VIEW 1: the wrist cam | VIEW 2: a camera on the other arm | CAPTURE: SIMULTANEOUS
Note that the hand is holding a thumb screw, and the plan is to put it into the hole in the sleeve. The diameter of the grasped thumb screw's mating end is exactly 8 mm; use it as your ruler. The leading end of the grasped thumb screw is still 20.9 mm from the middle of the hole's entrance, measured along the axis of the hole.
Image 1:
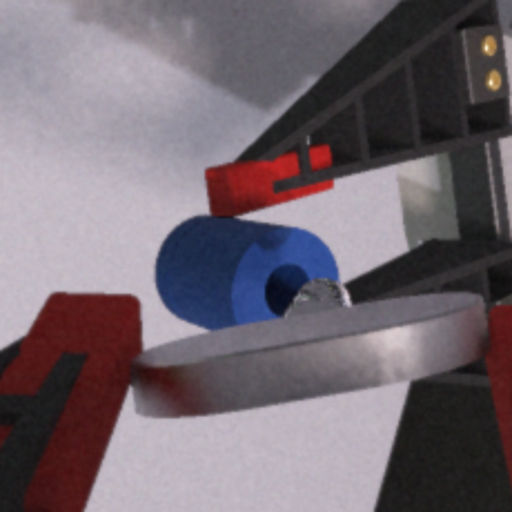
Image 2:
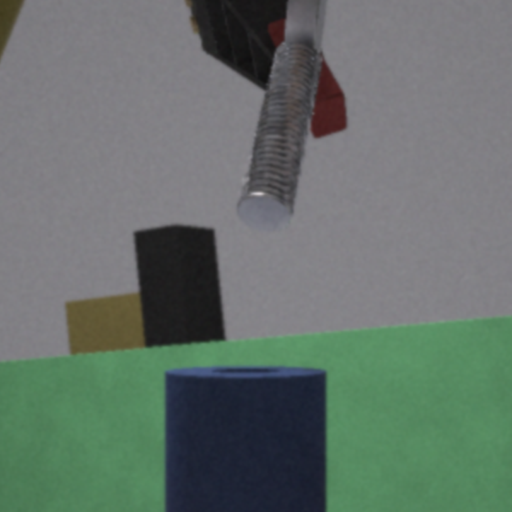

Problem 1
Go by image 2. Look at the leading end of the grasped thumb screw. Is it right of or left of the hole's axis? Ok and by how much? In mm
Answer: Right, 2 mm
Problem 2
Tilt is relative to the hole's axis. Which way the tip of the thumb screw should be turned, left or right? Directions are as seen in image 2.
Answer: It should be turned to the right.
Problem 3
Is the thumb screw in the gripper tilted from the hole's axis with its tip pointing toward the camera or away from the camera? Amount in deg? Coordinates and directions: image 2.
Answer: Toward, 33.2°
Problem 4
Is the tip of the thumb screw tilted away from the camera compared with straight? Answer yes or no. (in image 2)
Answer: no
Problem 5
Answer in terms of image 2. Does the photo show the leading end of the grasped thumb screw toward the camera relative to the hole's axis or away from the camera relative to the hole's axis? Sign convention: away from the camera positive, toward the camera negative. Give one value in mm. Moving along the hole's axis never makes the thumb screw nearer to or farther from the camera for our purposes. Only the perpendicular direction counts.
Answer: 6
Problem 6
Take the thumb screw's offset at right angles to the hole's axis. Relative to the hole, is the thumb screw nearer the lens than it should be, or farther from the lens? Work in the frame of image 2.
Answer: Farther
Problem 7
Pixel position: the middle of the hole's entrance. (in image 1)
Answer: (287, 290)
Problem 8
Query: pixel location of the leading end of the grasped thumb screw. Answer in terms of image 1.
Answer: (323, 305)
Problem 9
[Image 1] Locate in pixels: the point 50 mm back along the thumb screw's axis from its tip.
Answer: (308, 357)
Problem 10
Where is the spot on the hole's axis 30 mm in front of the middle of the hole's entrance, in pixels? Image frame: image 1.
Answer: (398, 319)
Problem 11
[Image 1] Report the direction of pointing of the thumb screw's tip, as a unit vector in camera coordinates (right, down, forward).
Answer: [0.04, 0.14, 0.99]
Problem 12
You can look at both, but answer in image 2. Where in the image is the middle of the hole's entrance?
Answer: (246, 370)
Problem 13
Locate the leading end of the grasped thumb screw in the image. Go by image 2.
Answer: (263, 214)
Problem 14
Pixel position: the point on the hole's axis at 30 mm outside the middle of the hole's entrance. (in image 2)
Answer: (246, 137)
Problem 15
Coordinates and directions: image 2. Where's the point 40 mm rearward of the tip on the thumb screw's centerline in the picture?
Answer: (303, 35)
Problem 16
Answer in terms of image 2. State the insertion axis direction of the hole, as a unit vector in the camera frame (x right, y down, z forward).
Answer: [0.00, 1.00, -0.02]
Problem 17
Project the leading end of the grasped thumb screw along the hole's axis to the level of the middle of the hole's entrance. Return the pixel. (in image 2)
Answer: (263, 367)
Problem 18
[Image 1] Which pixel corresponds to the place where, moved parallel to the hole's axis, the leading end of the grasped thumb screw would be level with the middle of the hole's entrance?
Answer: (253, 286)
